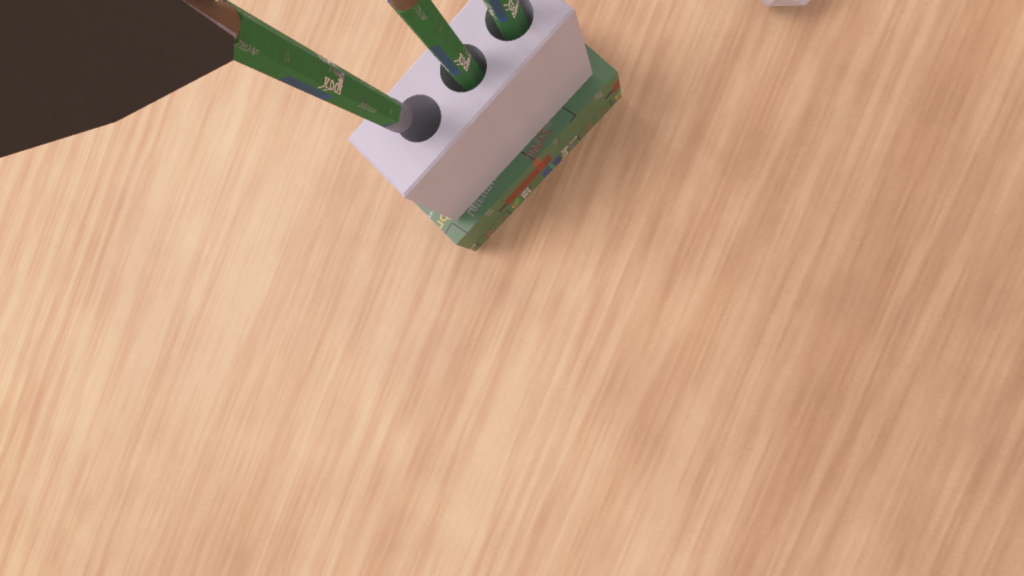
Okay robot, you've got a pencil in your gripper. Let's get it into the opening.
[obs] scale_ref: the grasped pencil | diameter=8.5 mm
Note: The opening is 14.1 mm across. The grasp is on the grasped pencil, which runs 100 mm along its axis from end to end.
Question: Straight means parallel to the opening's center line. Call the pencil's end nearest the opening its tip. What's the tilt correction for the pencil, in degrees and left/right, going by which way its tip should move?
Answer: 3° right
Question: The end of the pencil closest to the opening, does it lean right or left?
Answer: It leans left.
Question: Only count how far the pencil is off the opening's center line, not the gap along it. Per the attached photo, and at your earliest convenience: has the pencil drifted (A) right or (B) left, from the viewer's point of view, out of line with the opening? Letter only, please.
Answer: B
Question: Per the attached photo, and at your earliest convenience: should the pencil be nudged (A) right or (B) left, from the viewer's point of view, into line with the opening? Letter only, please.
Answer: A
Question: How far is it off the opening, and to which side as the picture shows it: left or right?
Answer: 5 mm to the left
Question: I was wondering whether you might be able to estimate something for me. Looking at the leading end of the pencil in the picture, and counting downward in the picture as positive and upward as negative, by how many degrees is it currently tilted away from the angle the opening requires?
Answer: -7°
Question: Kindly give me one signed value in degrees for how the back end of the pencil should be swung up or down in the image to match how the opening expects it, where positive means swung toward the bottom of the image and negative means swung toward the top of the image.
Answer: -7°
